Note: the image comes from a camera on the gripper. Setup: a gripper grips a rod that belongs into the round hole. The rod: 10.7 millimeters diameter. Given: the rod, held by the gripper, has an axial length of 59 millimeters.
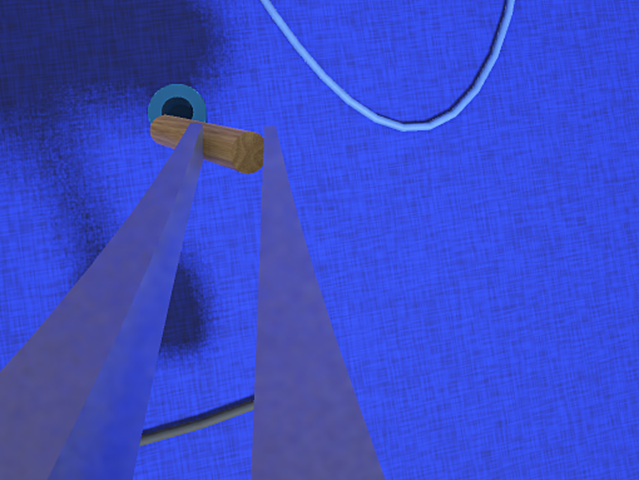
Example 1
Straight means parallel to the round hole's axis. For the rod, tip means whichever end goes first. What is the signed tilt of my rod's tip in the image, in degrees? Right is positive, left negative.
-26°

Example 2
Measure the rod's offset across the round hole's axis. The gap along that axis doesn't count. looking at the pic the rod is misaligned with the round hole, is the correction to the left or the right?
to the right

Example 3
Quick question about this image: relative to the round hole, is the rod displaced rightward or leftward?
It's displaced leftward.

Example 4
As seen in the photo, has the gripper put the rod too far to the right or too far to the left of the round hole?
It has put it too far to the left.

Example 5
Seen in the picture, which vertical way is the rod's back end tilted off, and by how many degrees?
Down, 10°

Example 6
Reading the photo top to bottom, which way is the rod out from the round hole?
Toward the bottom

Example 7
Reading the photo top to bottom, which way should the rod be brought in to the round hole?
Toward the top

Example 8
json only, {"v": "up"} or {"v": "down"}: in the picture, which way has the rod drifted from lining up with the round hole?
{"v": "down"}
